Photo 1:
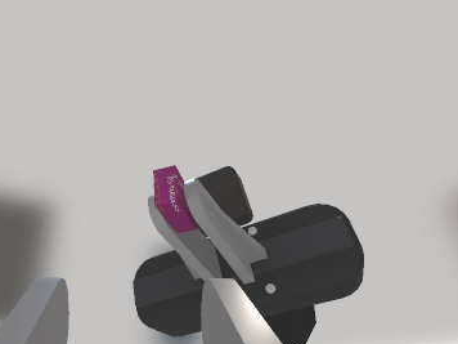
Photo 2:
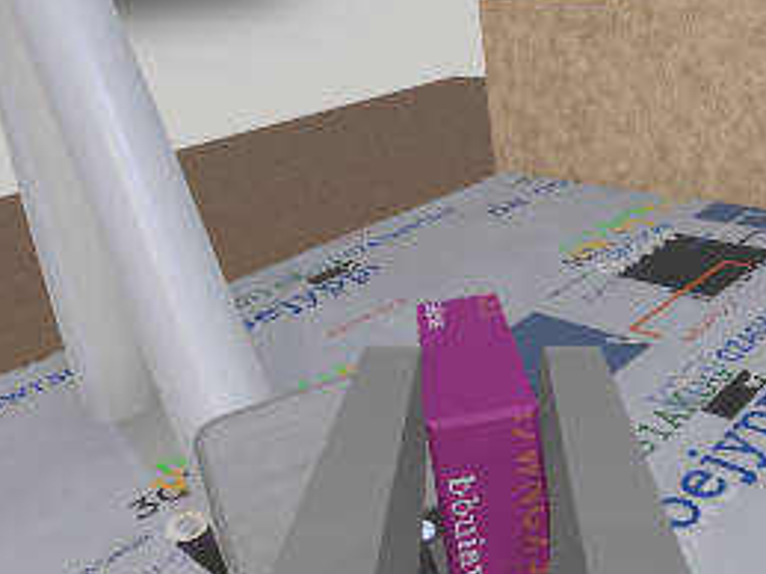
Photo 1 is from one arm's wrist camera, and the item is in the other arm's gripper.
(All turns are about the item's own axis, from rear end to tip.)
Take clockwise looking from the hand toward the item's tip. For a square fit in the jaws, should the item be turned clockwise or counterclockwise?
clockwise
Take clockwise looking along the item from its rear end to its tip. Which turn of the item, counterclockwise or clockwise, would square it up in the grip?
clockwise
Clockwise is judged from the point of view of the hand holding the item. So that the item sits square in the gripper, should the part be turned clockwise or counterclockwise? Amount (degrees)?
clockwise, 7°
